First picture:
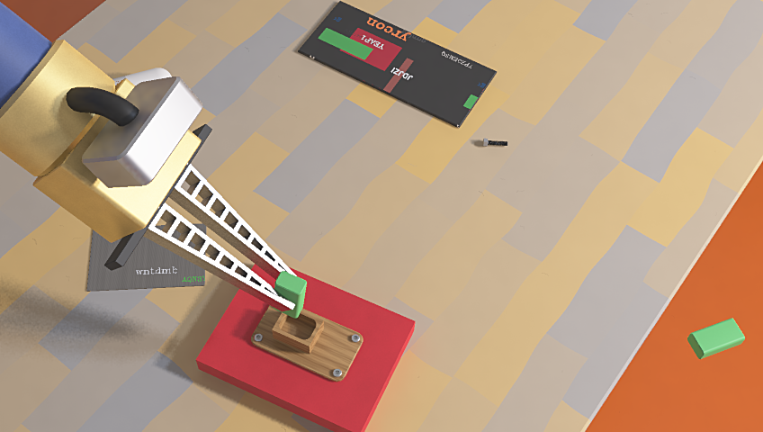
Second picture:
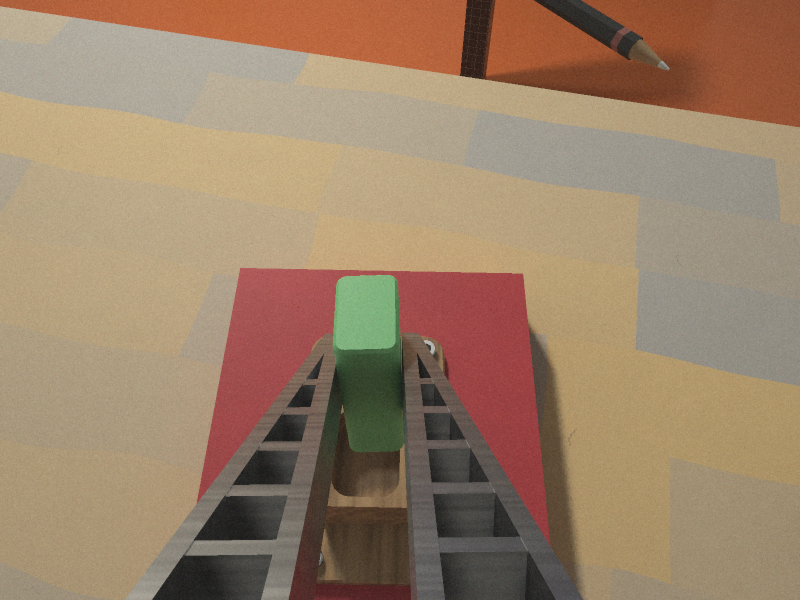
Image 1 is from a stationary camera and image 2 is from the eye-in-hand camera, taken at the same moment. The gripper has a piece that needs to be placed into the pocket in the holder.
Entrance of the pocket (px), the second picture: (366, 451)
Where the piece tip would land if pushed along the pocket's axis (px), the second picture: (379, 467)
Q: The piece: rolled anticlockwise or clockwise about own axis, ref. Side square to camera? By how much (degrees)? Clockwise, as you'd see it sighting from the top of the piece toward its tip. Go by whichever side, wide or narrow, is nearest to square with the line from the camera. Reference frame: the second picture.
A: Clockwise, 5°
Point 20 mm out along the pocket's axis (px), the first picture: (296, 311)
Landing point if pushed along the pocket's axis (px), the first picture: (290, 326)
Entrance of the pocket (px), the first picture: (297, 324)
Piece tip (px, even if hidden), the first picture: (287, 306)
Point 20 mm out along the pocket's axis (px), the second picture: (364, 416)
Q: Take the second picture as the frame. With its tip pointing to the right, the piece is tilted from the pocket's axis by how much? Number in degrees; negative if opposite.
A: 2
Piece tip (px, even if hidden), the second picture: (377, 415)
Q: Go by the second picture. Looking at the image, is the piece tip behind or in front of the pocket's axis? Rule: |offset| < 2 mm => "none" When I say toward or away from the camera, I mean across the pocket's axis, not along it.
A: In front
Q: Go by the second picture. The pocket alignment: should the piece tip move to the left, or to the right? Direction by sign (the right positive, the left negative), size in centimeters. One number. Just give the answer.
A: -0.3
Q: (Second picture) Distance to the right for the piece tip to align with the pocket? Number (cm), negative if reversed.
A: -0.3
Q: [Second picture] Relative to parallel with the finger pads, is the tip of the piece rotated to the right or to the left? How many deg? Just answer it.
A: Right, 2°
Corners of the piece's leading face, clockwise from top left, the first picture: (279, 295), (302, 305), (296, 318), (272, 307)
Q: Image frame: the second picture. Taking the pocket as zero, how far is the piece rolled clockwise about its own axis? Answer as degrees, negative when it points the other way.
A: -2
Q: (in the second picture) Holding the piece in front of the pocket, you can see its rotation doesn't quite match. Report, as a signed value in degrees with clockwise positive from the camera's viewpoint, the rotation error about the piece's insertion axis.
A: -2 degrees
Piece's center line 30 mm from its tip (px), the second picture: (368, 328)
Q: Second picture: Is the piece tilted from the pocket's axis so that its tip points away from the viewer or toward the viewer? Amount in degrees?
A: Toward, 6°
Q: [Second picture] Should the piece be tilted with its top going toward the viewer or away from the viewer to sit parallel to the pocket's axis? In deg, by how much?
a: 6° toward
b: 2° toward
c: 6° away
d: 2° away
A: a
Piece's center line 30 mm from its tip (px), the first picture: (290, 286)
